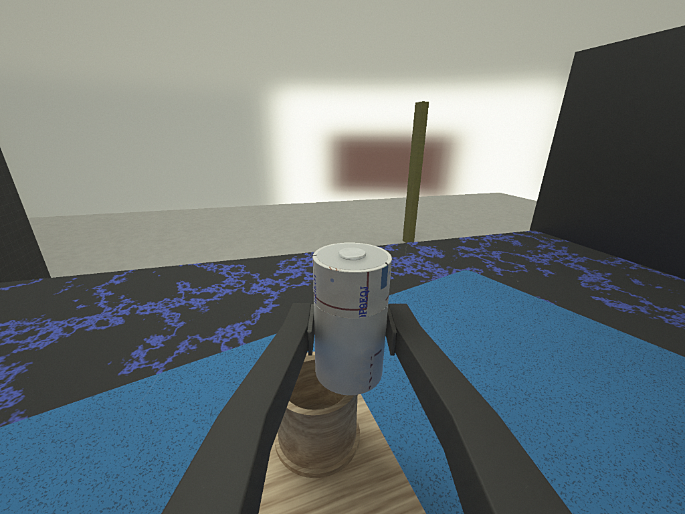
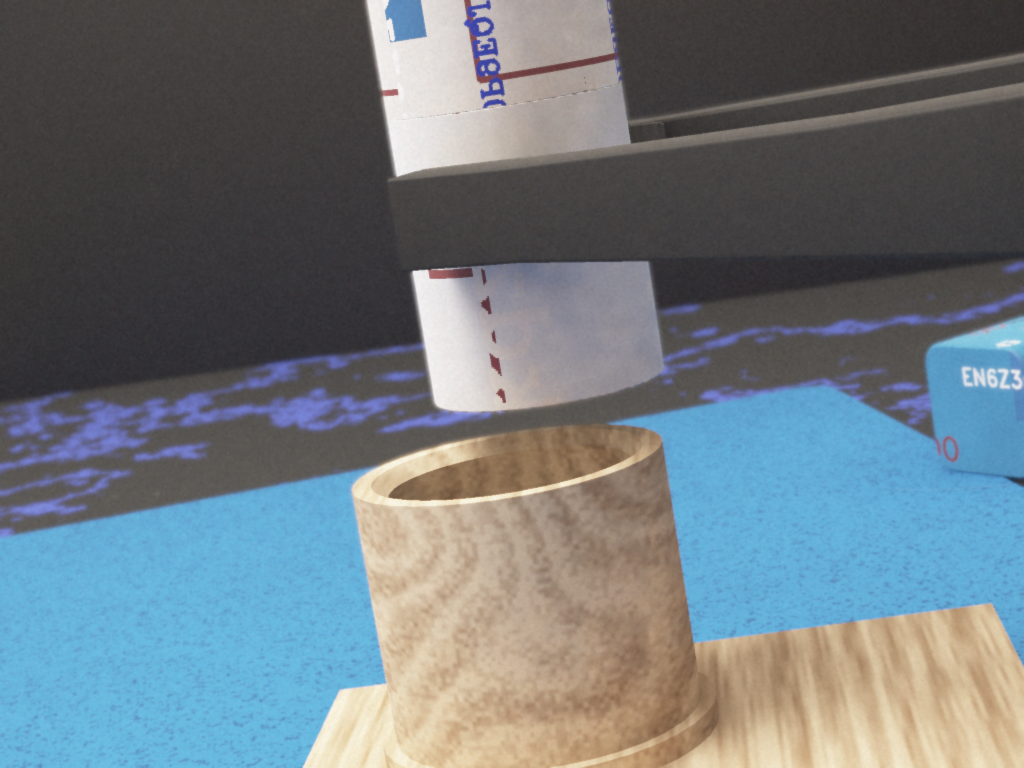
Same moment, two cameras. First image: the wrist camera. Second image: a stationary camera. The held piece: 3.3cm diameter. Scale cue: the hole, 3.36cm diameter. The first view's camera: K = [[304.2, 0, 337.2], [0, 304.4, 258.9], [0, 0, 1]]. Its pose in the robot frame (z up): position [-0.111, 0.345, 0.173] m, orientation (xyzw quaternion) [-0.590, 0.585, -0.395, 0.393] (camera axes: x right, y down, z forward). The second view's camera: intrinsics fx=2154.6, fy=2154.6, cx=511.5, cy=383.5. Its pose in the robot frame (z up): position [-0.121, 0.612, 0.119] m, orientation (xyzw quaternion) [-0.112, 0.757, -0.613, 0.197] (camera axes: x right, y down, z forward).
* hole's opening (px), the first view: (316, 379)
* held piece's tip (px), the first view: (348, 369)
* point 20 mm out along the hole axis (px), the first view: (315, 346)
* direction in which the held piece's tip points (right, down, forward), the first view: [-0.01, 0.92, 0.38]
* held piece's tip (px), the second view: (549, 386)
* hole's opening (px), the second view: (506, 462)
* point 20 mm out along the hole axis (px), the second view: (482, 319)
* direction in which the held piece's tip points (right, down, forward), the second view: [0.16, 0.97, 0.17]
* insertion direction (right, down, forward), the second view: [0.16, 0.97, 0.17]
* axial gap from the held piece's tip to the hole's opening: 6.9 mm
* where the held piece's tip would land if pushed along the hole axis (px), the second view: (557, 433)
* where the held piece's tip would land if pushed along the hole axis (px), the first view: (348, 380)

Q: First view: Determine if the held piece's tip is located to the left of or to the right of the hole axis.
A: right

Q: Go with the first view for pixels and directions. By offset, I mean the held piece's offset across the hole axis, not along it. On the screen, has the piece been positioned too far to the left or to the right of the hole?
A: It has been positioned too far to the right.

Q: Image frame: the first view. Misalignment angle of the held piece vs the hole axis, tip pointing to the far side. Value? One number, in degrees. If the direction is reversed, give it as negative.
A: 0.1

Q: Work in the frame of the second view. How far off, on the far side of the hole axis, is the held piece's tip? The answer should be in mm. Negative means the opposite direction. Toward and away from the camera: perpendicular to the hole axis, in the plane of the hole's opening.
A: 14.5

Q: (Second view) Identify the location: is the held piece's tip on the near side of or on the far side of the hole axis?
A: far side

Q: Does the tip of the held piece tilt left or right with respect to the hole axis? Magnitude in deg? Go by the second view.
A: left, 0.2°
